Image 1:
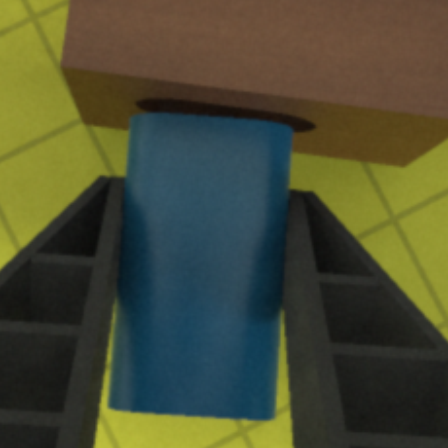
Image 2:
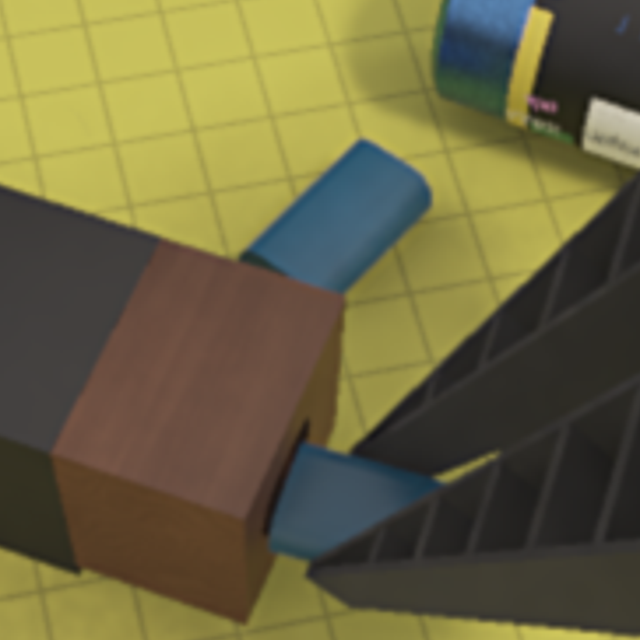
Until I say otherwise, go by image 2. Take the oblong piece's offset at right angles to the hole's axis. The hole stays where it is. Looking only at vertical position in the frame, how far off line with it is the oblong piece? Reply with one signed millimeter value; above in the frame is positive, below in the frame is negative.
-2.7 mm
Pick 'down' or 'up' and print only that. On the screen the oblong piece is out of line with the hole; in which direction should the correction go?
up
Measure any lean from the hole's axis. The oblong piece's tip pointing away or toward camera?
toward
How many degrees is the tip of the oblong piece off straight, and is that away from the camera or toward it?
1.6°, toward the camera
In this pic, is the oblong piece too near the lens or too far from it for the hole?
Too far
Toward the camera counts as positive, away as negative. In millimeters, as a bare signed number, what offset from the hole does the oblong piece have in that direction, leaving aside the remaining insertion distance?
-1.7
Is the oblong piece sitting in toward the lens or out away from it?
out
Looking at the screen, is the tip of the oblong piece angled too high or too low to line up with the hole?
Too low
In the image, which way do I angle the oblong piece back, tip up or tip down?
Tip up
